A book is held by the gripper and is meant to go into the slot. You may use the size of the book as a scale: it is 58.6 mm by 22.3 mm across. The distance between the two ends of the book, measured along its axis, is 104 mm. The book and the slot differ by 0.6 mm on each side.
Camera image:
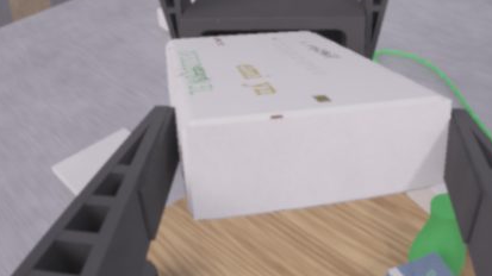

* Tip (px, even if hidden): (242, 62)
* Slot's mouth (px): (273, 58)
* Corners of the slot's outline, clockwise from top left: (198, 31), (346, 30), (345, 84), (203, 84)
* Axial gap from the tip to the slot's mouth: 10.3 mm
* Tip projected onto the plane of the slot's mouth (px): (245, 53)
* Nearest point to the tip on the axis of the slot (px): (271, 67)

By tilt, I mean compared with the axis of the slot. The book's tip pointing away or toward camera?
away

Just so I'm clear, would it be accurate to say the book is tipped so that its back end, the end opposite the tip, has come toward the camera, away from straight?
Yes

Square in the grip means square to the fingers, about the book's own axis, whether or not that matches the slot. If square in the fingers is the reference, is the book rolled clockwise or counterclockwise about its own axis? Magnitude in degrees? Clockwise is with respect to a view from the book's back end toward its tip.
Counterclockwise, 1°

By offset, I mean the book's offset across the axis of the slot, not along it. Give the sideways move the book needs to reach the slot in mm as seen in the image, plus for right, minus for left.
+11.6 mm

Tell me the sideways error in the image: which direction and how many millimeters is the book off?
Left, 11.6 mm

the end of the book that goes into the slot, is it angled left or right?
left

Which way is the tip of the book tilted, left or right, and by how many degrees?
Left, 14 degrees
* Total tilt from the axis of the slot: 19°
